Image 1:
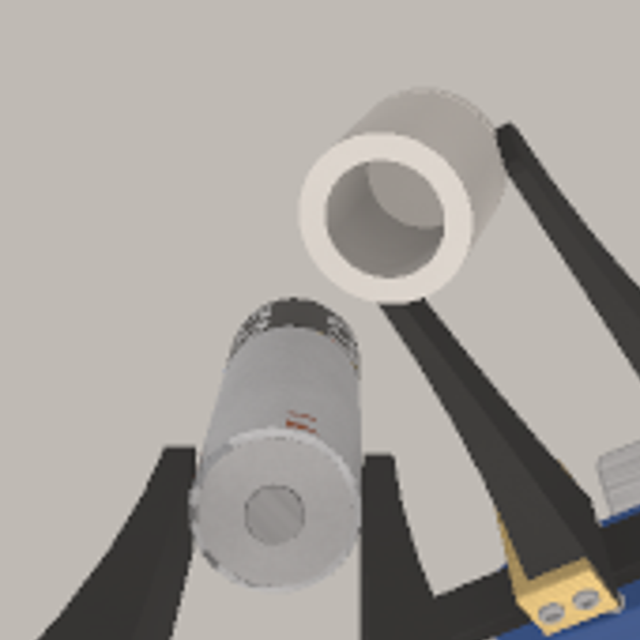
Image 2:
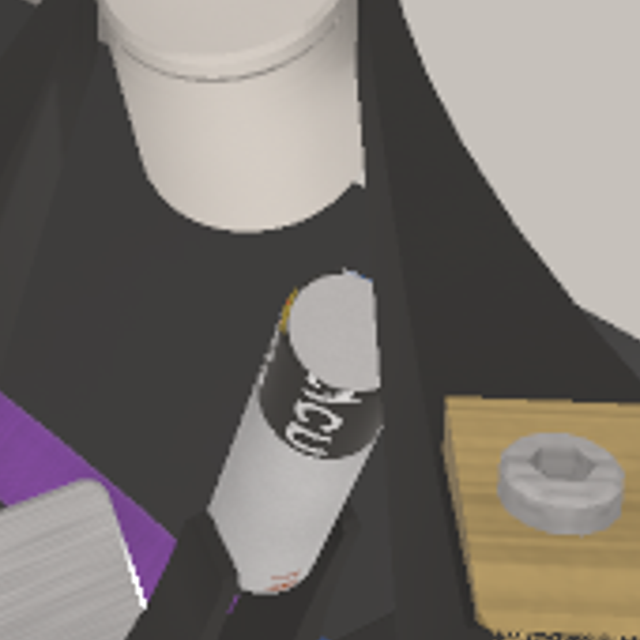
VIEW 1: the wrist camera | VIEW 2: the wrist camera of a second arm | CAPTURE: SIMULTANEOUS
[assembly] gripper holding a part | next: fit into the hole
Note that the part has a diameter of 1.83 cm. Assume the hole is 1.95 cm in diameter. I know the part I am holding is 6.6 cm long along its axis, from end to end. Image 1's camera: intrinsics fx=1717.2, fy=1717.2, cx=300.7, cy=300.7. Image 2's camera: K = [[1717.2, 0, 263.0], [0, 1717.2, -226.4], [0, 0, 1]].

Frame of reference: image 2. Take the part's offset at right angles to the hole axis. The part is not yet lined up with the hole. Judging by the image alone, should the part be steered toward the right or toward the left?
Toward the left
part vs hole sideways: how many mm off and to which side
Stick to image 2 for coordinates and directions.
7 mm, right
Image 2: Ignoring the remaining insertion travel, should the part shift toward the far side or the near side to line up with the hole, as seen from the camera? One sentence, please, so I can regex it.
It should shift toward the far side.
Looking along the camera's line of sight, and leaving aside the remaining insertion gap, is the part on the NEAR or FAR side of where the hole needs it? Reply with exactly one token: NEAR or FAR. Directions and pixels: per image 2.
NEAR
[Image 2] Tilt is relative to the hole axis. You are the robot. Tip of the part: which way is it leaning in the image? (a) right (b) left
a
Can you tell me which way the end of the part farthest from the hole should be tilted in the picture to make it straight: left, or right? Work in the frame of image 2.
Right
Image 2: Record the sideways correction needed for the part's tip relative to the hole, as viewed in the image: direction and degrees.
Left, 17°
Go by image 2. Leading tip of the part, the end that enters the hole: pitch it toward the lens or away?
Away
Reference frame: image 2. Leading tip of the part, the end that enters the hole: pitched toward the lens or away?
Toward the lens
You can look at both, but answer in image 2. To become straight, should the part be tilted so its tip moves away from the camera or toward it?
It should be tilted so its tip moves away from the camera.
